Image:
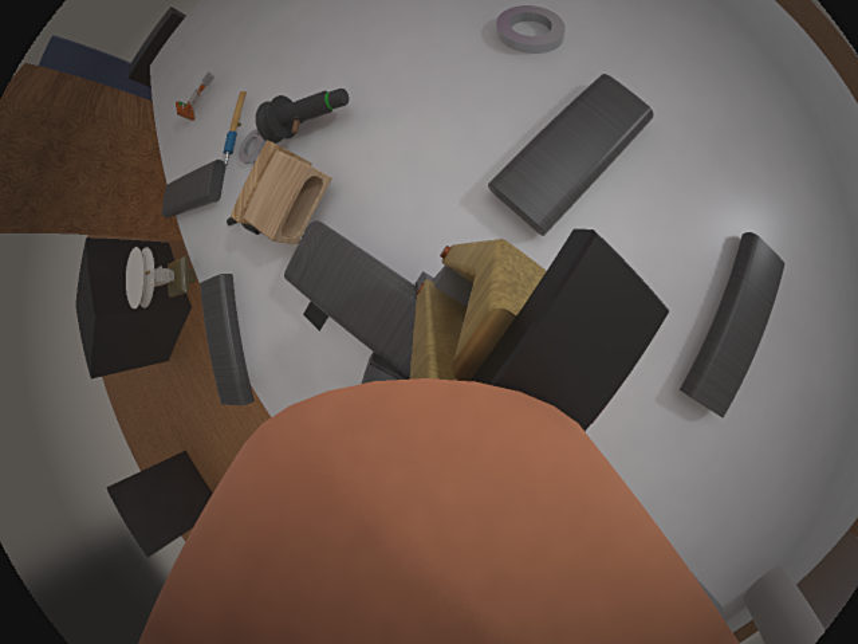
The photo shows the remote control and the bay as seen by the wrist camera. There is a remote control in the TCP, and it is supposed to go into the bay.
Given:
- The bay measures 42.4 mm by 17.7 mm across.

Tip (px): (303, 251)
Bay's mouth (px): (302, 207)
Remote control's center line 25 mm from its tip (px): (331, 272)
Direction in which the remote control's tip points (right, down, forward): [-0.81, -0.57, 0.15]
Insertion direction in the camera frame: [-0.82, -0.55, 0.15]
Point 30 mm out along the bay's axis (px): (334, 228)
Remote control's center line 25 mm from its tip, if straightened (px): (331, 271)
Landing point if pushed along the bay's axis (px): (286, 238)

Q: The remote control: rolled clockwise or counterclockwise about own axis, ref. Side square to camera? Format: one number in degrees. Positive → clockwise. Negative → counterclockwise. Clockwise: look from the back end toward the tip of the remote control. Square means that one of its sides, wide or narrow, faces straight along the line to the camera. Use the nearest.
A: -16

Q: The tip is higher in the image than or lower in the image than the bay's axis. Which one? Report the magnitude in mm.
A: 21 mm lower

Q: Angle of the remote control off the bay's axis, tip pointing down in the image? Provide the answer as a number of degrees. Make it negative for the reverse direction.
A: -1

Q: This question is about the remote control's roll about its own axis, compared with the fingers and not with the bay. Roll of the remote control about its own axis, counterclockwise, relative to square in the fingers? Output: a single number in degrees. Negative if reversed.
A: 0

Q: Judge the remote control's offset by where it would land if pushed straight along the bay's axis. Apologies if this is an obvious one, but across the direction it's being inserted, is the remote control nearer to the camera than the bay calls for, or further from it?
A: further
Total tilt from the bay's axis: 1 degree
